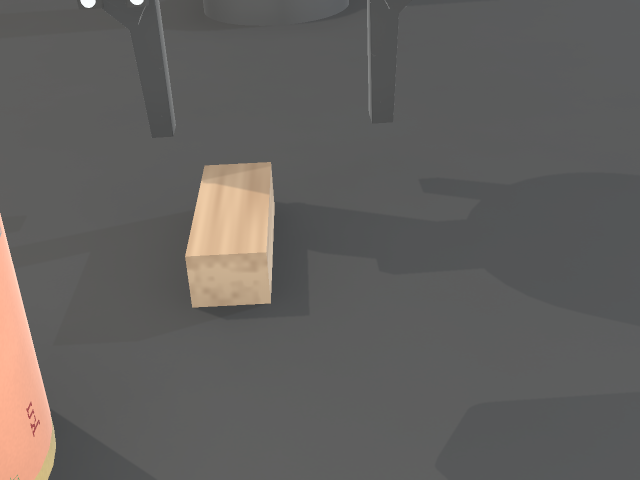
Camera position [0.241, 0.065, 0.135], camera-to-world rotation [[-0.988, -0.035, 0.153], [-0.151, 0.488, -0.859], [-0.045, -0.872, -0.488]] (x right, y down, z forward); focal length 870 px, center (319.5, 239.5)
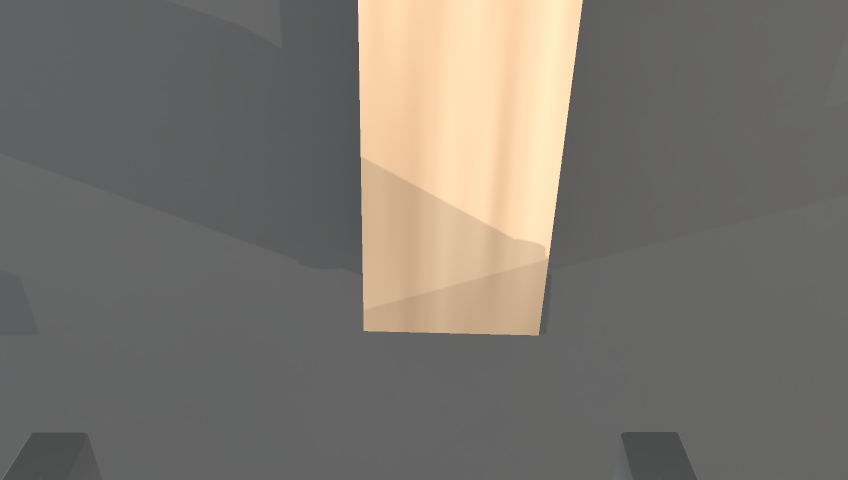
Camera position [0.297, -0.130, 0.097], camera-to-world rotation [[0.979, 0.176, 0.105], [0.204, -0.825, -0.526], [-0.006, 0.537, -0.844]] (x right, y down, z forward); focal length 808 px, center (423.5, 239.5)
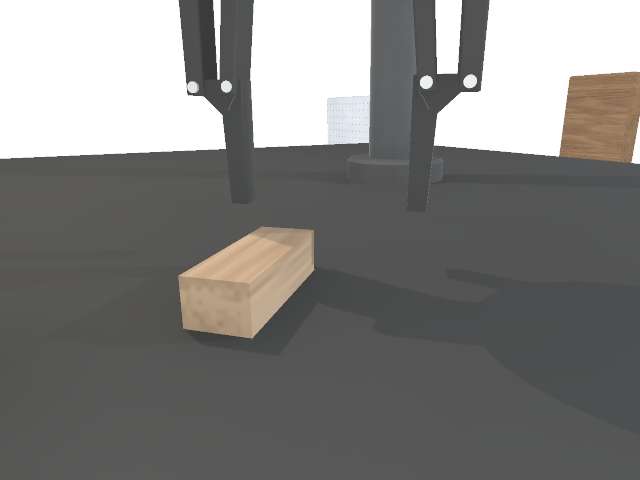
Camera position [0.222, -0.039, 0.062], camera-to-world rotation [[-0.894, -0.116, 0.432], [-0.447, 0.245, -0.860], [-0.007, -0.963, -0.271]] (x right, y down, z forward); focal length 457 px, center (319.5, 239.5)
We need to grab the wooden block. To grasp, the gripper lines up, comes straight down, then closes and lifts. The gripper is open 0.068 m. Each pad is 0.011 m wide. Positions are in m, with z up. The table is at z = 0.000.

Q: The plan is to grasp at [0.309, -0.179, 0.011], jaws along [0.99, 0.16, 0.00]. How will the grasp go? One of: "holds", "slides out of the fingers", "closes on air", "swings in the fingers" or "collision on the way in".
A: holds
